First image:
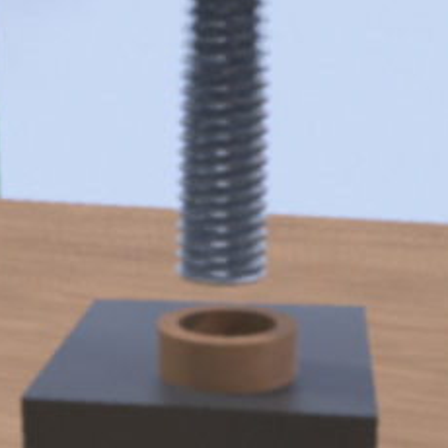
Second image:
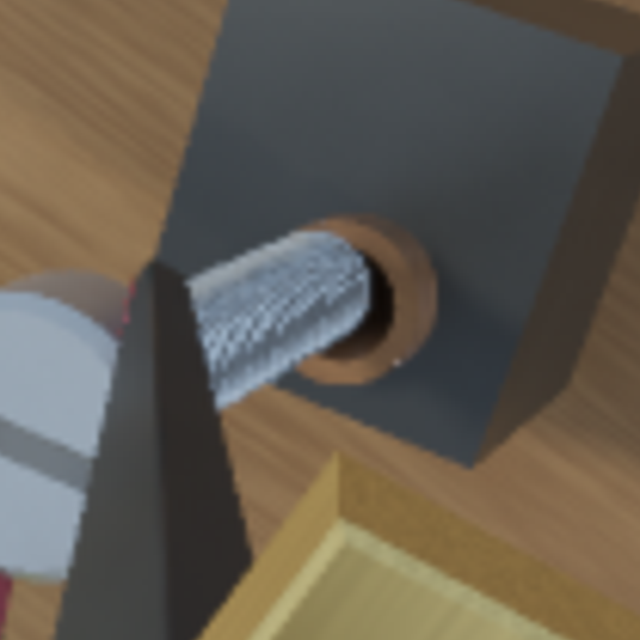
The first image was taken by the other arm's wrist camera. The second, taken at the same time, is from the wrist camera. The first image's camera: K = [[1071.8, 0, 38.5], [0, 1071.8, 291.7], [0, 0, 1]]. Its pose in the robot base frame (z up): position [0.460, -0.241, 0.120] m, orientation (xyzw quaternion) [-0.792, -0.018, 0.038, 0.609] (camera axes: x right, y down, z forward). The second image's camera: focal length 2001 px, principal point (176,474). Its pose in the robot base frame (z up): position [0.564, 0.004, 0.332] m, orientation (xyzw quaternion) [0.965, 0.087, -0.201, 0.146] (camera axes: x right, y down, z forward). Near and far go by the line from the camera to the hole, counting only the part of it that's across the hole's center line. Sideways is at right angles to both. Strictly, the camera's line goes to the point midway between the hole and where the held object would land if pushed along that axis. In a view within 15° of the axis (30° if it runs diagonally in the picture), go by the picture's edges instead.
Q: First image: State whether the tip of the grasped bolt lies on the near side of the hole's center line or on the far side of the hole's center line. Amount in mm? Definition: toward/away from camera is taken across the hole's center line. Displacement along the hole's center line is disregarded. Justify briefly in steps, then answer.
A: The first image: leading end at (220,275), hole at (226,322)
The second image: leading end at (318,285), hole at (338,303)
Let g be the gap along the axis, d the offset away from the first image's camera, and s the offset to the right in the first image
s ≈ -1.1 mm
In the first image it looks 8.3 mm out along the axis: 0.96 g + 0.28 d = 8.3
In the second image it looks -3.5 mm across the axis (down is positive): -0.75 d + 0.66 s = -3.5
Solving: g = 7.6 mm, d = 3.7 mm
Answer: Far side, 3.7 mm

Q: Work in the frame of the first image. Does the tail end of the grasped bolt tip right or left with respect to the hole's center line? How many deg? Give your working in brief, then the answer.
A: Leading end at (220,275)
30 mm back along its center line: (223,102)
If it were straight, that would be at (221,102)
The difference has a component of 2.6 px right
At about 6.05 px/mm, that's 2.6 / 6.05 = 0.4 mm
Its tail end leans asin(0.4 / 30) = 1° that way, so its leading end points left
Answer: Right, 1 degree

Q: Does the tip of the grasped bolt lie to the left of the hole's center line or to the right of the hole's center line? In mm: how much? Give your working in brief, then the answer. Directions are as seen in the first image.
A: Leading end at (220,275), hole at (226,322)
Gap along the axis ≈ 7.5 mm
Pushed straight in, it lands at (220,316)
Its miss has a component of 6.3 px left
Scale that way ≈ 5.79 px/mm
Offset = 6.3 / 5.79 = 1.1 mm
Answer: Left, 1.1 mm

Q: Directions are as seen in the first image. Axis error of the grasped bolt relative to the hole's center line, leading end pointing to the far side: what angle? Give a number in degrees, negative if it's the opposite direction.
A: 1
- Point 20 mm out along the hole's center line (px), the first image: (227,209)
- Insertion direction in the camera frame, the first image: [0.04, 0.97, 0.25]
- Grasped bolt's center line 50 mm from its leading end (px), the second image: (173,361)
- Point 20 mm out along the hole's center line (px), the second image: (287,328)
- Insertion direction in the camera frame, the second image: [0.41, -0.25, 0.88]
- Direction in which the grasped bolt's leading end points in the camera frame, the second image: [0.40, -0.26, 0.88]
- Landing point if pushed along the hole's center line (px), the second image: (337,276)

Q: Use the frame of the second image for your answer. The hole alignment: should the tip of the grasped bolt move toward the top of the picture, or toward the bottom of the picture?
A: Down
